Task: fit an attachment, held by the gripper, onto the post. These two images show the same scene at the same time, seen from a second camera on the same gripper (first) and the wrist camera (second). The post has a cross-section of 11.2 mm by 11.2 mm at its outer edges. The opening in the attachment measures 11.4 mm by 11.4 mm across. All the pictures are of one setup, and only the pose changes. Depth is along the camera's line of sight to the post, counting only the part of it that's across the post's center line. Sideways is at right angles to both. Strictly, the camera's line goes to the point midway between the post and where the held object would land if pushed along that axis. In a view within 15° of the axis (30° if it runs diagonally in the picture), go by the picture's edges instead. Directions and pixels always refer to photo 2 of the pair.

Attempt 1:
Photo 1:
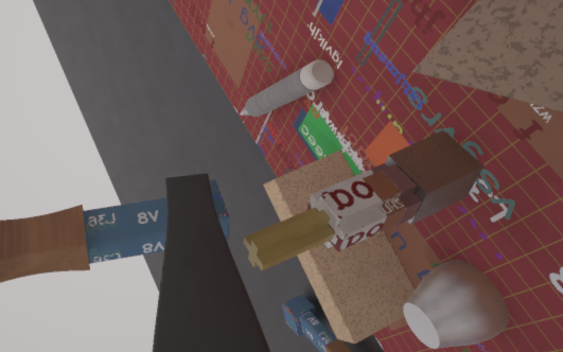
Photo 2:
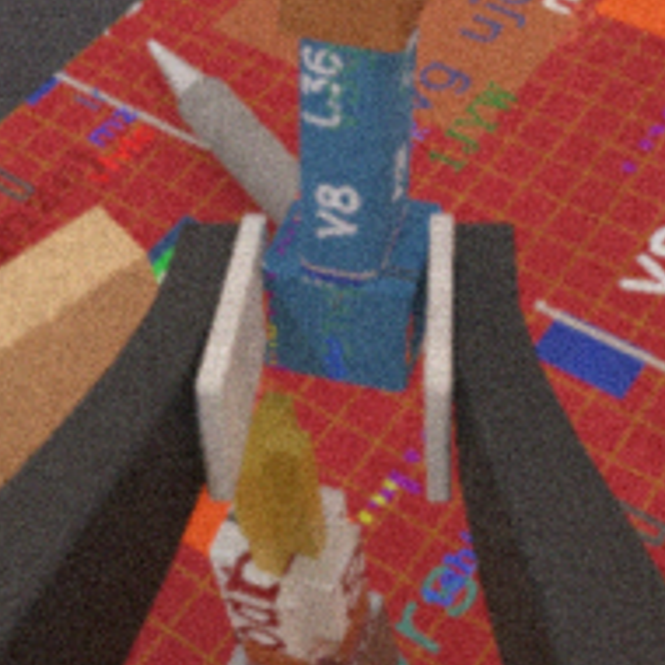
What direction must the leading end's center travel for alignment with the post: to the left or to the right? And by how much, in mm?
left, 12 mm
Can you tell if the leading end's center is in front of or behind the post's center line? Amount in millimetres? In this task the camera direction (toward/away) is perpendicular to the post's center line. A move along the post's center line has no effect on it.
behind, 8 mm
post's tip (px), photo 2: [260, 431]

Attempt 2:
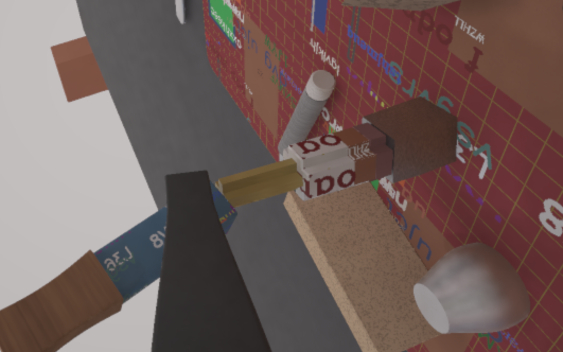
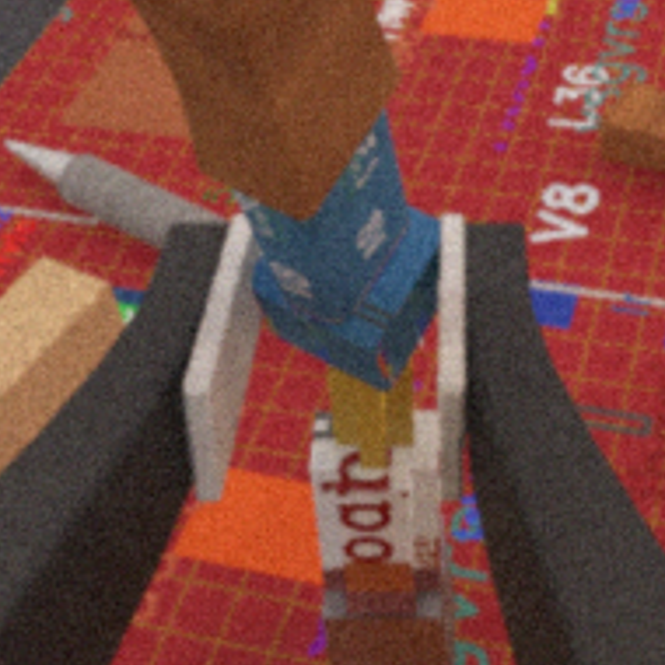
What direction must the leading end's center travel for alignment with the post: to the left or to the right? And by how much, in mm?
0 mm
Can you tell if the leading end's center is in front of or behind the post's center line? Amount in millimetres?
in front, 4 mm
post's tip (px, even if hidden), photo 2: [366, 301]

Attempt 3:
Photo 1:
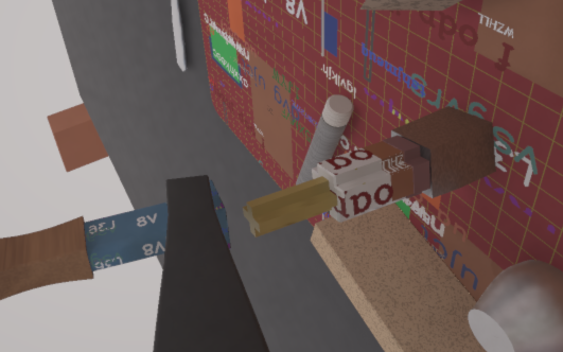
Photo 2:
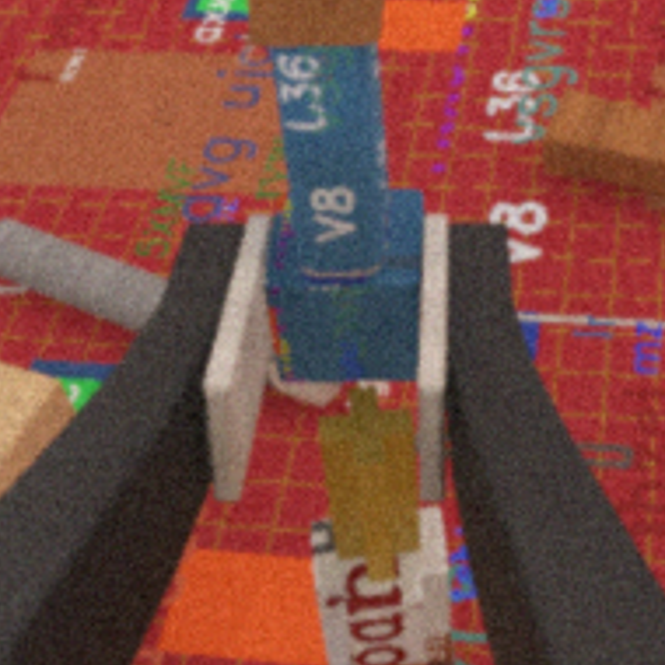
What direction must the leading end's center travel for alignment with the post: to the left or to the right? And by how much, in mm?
0 mm
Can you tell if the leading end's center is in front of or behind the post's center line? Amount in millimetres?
behind, 9 mm
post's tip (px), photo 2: [366, 424]

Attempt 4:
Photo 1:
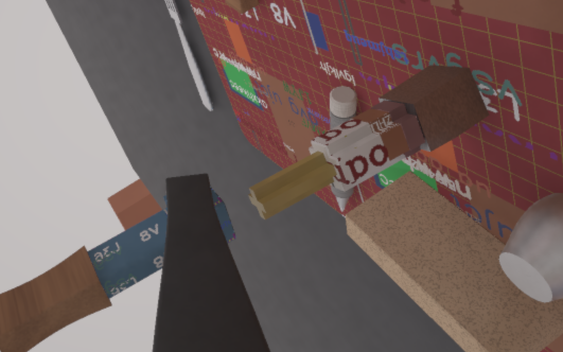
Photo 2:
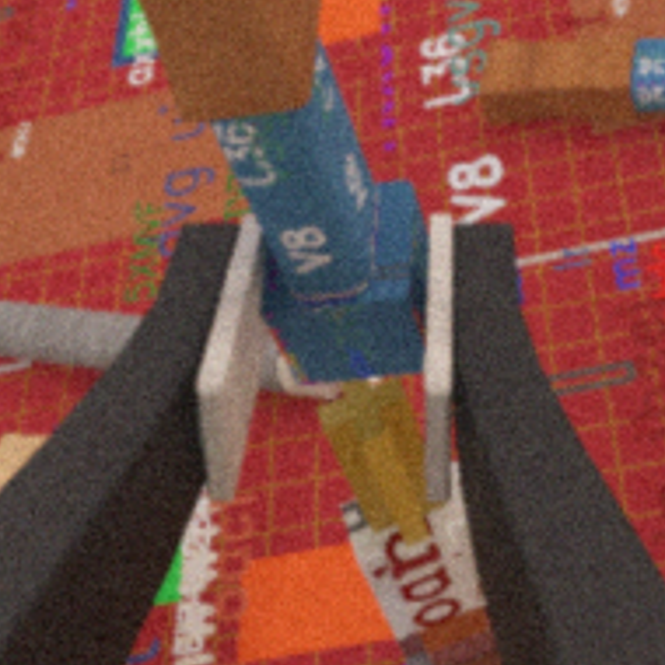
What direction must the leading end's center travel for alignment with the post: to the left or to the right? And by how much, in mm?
left, 5 mm
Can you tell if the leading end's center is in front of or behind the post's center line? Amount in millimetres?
behind, 2 mm
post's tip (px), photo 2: [361, 402]

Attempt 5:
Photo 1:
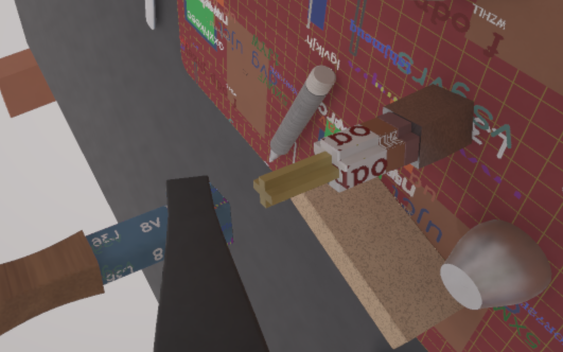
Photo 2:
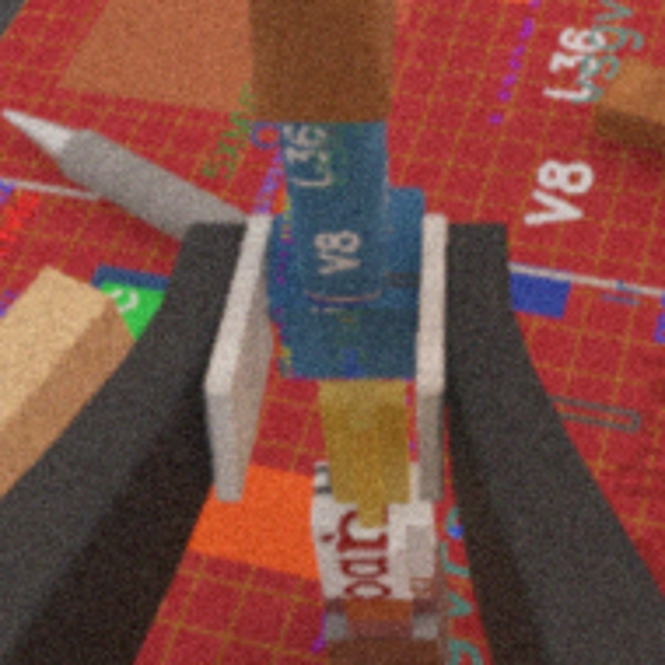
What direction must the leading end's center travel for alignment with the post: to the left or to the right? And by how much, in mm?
0 mm
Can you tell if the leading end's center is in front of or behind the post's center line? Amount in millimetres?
0 mm
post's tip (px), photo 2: [362, 393]
